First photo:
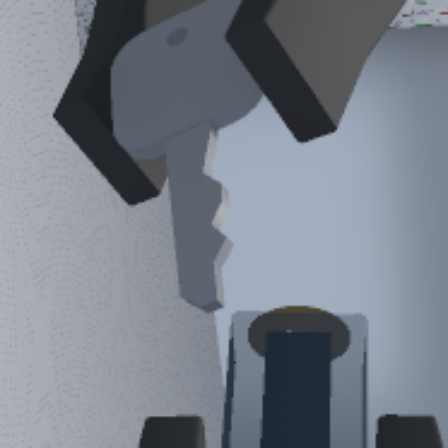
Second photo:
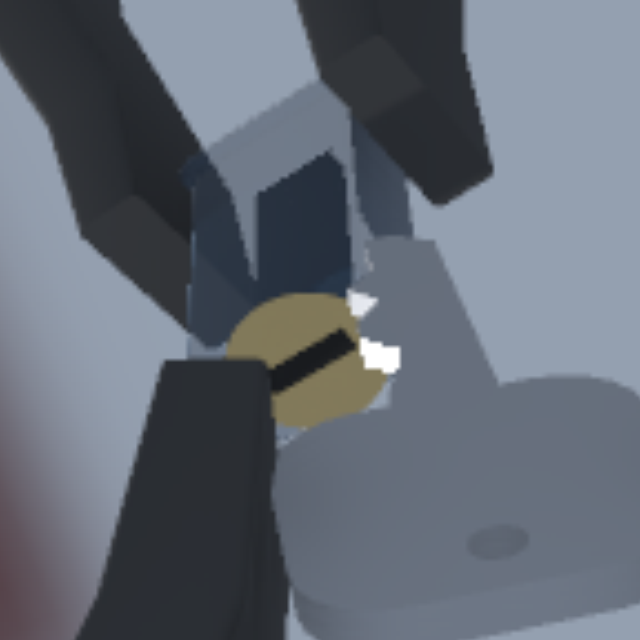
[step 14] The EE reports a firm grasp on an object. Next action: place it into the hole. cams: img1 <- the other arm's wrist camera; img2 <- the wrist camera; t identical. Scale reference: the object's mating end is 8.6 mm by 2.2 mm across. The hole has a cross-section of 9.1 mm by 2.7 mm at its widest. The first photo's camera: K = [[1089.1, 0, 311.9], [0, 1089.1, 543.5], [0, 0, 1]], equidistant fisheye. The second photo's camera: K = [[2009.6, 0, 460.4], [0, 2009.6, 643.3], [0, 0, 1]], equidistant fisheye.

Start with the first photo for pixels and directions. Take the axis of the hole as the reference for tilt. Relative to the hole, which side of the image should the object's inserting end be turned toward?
Left
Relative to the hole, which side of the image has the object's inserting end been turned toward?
Right
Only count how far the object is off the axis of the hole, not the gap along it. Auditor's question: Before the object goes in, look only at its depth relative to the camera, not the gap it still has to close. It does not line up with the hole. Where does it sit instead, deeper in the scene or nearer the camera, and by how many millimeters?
Nearer the camera, 5.4 mm
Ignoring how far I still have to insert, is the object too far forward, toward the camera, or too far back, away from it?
It's too far forward.
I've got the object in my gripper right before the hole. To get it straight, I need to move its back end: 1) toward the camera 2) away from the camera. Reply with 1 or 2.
2
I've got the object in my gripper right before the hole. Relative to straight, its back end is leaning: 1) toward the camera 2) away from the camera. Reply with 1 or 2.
1
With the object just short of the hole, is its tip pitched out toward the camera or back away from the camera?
Back away from the camera
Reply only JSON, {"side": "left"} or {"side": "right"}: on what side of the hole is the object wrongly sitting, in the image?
{"side": "left"}
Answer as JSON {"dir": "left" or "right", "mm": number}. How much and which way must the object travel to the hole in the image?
{"dir": "right", "mm": 12.2}
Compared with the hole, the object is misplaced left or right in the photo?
Left
